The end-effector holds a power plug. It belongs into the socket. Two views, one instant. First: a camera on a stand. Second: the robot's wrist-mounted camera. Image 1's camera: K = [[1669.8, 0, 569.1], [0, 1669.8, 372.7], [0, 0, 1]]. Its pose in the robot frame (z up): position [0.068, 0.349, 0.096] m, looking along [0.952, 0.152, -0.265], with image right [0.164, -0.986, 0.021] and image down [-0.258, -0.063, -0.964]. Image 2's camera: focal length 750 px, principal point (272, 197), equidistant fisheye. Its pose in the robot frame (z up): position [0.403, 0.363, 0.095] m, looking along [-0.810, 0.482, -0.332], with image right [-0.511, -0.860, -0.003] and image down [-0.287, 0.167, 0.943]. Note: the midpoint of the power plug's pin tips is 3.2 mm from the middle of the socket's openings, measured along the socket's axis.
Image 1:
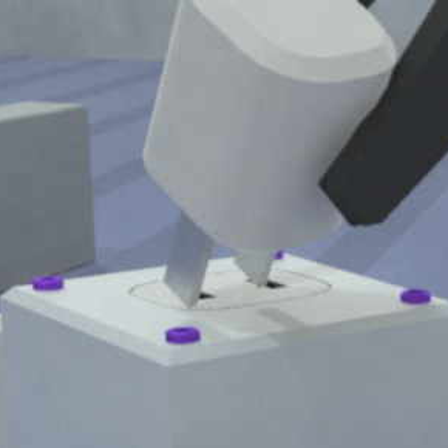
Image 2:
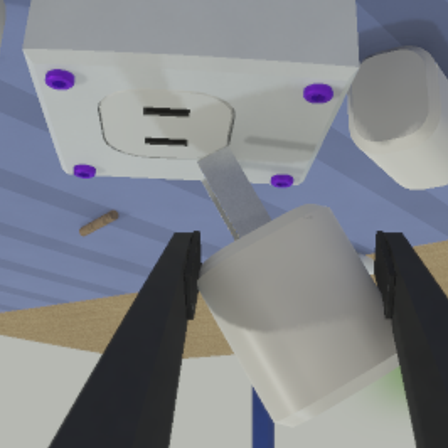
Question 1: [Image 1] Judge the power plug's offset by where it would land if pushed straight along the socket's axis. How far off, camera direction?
12.0 mm too close to the camera.

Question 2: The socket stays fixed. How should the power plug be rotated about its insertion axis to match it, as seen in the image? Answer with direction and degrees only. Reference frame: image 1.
clockwise 8 degrees

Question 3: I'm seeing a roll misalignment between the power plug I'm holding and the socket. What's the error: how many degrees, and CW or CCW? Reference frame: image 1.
8° CCW

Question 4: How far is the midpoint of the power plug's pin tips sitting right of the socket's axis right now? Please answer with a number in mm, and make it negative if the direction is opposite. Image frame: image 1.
-2.5

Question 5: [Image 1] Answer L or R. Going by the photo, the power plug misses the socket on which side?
L

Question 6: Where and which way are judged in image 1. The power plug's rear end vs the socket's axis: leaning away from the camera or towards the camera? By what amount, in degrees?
27° towards
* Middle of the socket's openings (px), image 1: (231, 288)
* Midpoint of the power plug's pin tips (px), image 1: (214, 285)
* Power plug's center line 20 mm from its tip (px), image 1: (245, 177)
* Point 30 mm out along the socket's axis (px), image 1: (224, 93)
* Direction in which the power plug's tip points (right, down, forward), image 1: [-0.35, 0.72, 0.60]
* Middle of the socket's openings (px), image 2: (166, 127)
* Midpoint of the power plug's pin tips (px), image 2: (213, 163)
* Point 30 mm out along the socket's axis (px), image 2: (157, 294)
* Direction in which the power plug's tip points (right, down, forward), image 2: [-0.50, -0.84, 0.21]
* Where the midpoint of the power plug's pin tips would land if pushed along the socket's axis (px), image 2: (214, 148)
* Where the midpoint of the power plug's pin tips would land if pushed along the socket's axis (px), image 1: (215, 306)
